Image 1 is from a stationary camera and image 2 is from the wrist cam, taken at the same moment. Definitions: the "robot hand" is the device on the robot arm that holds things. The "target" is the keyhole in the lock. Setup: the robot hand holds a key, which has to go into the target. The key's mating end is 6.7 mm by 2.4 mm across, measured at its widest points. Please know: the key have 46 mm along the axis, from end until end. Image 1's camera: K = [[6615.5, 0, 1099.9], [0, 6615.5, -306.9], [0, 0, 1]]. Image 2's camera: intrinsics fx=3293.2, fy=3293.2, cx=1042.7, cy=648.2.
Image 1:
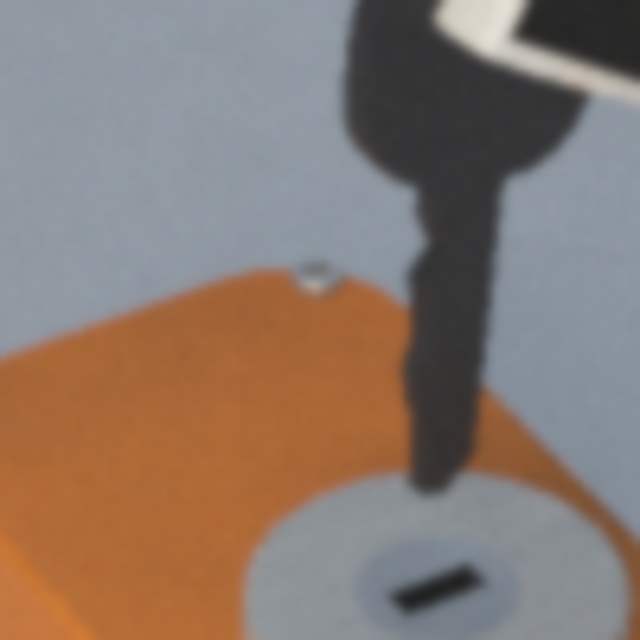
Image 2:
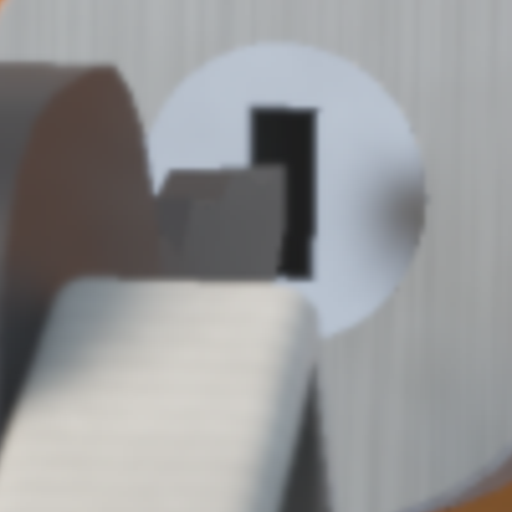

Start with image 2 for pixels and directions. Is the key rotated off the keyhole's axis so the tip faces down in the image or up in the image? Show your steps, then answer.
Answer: Tip at (254, 191)
10 mm back along its center line: (206, 242)
If it were straight, that would be at (159, 189)
The difference has a component of 52.3 px down in the image
At about 27.13 px/mm, that's 52.3 / 27.13 = 1.9 mm
Its back end leans asin(1.9 / 10) = 11° that way, so its tip points up in the image
Answer: up

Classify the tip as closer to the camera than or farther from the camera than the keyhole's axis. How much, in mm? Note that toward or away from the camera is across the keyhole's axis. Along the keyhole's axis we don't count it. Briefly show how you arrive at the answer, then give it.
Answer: Image 2: tip at (254, 191), keyhole at (282, 193)
Image 1: tip at (426, 489), keyhole at (437, 589)
Let g be the gap along the axis, d the offset away from image 2's camera, and s the offset downward in image 2
s ≈ -0.1 mm
In image 2 it looks 1.1 mm out along the axis: 0.34 g + 0.94 d = 1.1
In image 1 it looks 7.6 mm out along the axis: 0.76 g - 0.53 d + 0.37 s = 7.6
Solving: g = 8.7 mm, d = -2.0 mm
Answer: closer, 2.0 mm

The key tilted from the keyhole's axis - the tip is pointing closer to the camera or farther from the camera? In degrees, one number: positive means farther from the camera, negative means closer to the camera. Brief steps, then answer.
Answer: Tip at (254, 191)
10 mm back along its center line: (206, 242)
If it were straight, that would be at (159, 189)
The difference has a component of 42.6 px closer to the camera
At about 25.91 px/mm, that's 42.6 / 25.91 = 1.6 mm
Its back end leans asin(1.6 / 10) = 9° that way, so its tip points farther from the camera
Answer: +9
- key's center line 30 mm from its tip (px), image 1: (465, 127)
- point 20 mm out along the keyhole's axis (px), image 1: (445, 385)
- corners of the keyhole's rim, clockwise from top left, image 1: (386, 594), (468, 562), (489, 585), (407, 617)
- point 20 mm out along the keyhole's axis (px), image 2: (95, 190)
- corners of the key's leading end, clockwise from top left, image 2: (223, 165), (283, 167), (285, 216), (225, 214)
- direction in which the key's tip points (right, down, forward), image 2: [-0.05, -0.32, 0.95]
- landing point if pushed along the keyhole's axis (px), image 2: (326, 192)
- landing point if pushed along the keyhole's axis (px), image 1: (423, 576)

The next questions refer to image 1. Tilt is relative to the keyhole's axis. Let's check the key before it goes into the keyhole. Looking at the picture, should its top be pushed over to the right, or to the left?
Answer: Left

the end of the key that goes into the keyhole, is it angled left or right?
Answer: left
